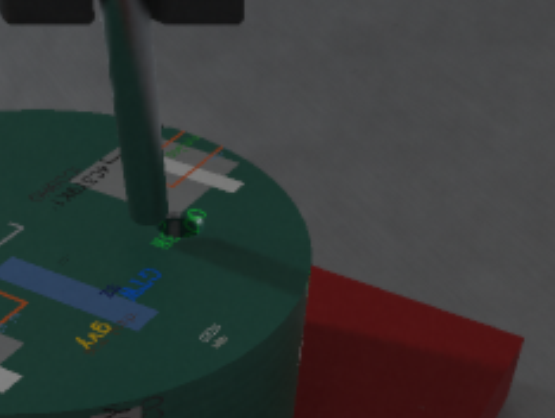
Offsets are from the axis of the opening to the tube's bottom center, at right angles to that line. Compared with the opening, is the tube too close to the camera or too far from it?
Too close

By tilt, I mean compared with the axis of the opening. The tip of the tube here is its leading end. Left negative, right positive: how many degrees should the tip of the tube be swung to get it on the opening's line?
-4°

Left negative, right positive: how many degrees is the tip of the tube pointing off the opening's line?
4°

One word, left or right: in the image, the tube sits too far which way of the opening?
left

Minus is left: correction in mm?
4.8 mm

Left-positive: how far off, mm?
4.8 mm

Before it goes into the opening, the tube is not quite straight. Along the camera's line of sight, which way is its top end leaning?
Toward the camera
